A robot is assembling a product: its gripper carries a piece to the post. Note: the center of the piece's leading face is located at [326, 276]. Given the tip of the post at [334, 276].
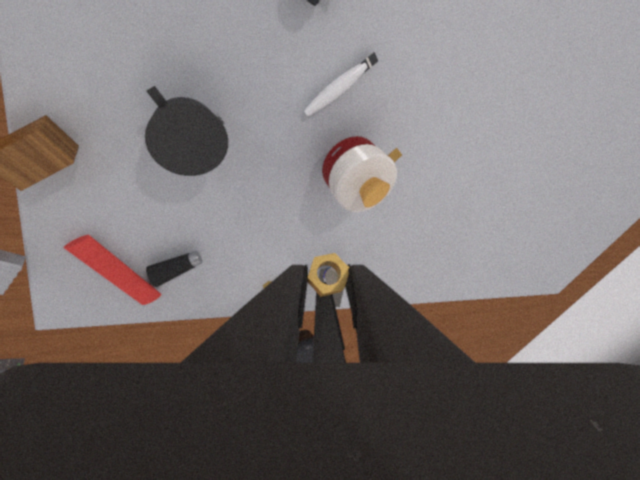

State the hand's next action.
Swing the piece's tail end 9.8° left and 11.3° down in the image, pivoting on its leading end. Move the piece 3.7 mm right. Then guide it straight on.
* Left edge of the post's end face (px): [324, 276]
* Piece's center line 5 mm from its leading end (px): [327, 274]
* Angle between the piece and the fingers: 39.7°
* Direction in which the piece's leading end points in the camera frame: [-0.14, 0.32, 0.94]
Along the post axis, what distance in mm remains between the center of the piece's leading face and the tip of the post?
Hard to tell from nearly end-on: about 1 to 18 mm. A look from the side would help.
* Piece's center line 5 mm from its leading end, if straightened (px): [325, 276]
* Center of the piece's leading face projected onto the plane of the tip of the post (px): [327, 276]
